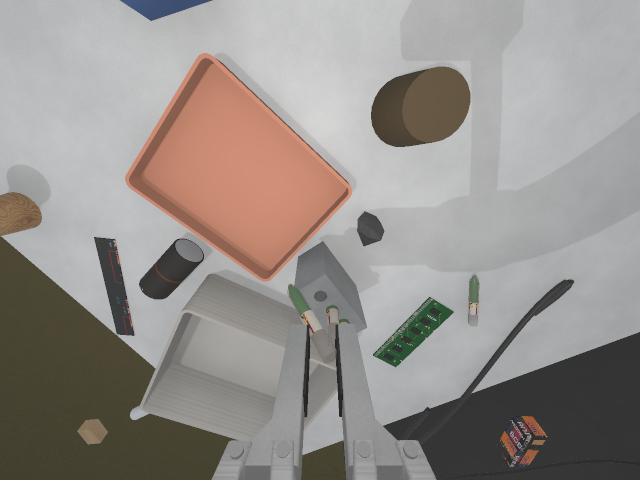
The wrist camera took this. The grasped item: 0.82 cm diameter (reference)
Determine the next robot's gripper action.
Swing the grasped item's back end 25.9 degrees left and 7.7 degrees toward the camera, pivoting on its tip. Move the grasped item 0.0211 m right and 0.0113 m away from the camera. Then slide it straight in.
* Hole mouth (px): [320, 296]
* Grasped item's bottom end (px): [289, 284]
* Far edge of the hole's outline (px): [320, 301]
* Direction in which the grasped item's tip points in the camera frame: [-0.44, -0.49, 0.75]
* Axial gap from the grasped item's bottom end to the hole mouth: 0.0049 m
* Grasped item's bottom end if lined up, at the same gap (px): [320, 300]
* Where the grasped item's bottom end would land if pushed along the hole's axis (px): [290, 280]
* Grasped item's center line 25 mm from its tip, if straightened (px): [285, 309]
